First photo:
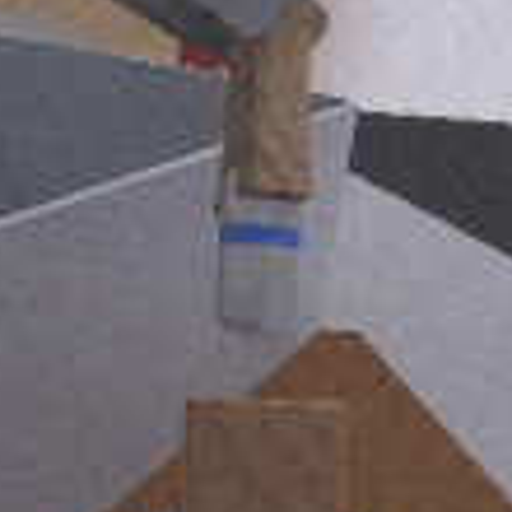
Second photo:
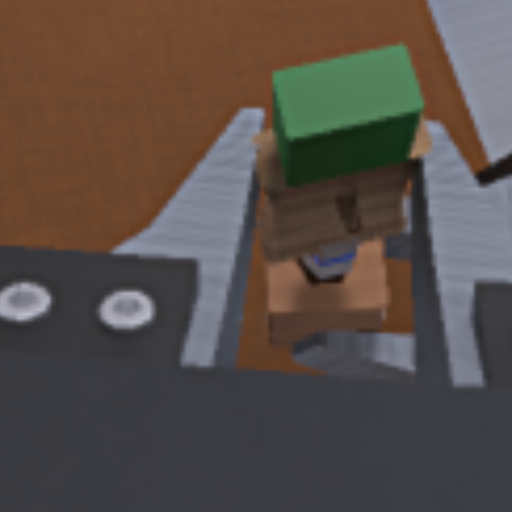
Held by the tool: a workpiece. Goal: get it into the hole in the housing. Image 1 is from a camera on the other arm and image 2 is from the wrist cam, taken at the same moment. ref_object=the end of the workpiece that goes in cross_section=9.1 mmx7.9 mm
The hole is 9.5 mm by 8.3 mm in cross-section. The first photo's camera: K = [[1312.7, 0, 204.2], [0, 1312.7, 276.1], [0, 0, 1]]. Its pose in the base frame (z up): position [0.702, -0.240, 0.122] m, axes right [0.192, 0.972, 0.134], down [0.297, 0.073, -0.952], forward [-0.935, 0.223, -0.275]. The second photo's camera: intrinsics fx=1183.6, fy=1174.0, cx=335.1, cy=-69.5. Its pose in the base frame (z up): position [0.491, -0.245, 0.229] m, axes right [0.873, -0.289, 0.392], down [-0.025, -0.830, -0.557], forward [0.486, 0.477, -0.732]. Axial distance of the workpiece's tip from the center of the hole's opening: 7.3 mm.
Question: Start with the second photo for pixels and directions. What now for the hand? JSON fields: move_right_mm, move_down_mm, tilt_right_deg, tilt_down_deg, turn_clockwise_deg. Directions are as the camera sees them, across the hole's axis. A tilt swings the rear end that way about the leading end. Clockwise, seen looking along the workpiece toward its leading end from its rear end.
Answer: {"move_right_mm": -0.4, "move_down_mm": -1.4, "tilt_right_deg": 0, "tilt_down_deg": 0, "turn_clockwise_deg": 11}
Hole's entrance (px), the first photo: (263, 399)
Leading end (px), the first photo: (254, 331)
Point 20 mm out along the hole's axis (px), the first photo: (272, 215)
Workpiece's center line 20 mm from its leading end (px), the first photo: (263, 148)
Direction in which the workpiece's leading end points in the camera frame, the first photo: [-0.05, 0.99, -0.09]
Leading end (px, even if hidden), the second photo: (328, 251)
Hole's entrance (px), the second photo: (324, 255)
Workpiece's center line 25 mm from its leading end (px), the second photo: (335, 198)
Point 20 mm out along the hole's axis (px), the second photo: (329, 216)
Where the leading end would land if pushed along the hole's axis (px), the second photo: (327, 265)
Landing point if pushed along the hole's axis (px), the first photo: (250, 399)
